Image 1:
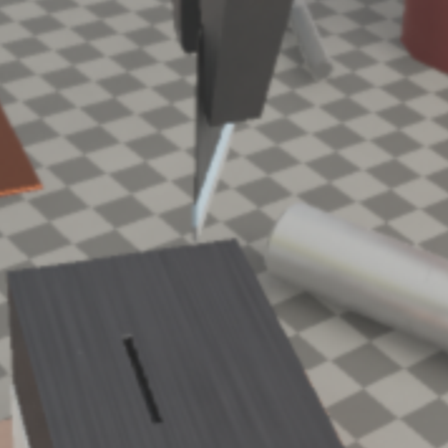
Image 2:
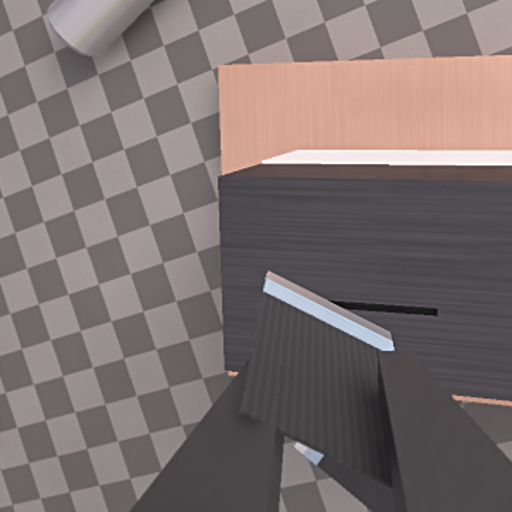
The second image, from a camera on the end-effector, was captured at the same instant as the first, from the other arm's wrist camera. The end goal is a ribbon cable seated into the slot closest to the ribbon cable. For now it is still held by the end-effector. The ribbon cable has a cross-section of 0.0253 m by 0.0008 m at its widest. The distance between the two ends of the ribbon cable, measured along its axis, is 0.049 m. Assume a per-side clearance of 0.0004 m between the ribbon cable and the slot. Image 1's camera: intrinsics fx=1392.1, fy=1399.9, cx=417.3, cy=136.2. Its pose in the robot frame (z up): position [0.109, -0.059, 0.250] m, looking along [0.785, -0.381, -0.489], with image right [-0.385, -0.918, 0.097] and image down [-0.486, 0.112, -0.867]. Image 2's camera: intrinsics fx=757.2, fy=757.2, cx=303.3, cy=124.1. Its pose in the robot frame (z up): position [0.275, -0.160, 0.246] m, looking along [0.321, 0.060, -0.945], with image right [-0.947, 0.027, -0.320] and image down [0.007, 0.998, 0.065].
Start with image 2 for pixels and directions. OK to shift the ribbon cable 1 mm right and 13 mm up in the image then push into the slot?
Not yet. That move goes the wrong way. Swing the ribbon cable's rear end 18 deg left and 5 deg up in the image, pivoting on its tip. Roll it 30 deg counterclockwise, as seen from its rear end. Move the ribbon cable 1 mm right and 13 mm down in the image. Then slide it straight in.
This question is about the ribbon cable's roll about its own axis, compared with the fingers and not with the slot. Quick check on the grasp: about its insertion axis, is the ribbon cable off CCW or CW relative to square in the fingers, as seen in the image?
CW
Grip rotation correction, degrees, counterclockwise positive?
+30°
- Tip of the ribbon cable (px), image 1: [213, 187]
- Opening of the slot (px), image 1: [141, 377]
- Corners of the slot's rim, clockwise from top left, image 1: [122, 337], [130, 335], [162, 421], [153, 422]
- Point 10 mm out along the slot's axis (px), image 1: [141, 335]
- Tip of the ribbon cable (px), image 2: [328, 303]
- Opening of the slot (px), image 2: [380, 308]
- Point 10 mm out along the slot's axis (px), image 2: [370, 322]
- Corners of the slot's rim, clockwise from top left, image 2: [327, 301], [436, 309], [436, 316], [327, 308]
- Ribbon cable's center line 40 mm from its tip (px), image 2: [333, 419]
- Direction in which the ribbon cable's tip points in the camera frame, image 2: [0.02, -0.15, 0.99]
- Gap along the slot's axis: 40 mm
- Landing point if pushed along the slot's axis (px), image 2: [378, 253]
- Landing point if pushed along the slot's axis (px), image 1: [208, 364]
